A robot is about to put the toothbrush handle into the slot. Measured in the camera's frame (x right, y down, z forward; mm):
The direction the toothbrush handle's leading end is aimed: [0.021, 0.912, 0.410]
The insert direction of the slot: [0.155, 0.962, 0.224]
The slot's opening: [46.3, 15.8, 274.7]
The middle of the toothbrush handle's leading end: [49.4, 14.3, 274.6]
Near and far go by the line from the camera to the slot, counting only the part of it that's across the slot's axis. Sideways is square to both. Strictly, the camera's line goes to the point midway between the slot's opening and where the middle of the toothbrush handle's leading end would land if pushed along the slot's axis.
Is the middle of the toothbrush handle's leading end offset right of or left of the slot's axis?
right

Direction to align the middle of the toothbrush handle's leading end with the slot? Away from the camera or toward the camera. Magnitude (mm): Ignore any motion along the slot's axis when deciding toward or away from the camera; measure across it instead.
0.6 mm toward

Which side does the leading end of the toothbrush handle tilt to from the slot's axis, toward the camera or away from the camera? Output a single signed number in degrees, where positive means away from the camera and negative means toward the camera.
10

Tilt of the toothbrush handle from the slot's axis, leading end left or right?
left
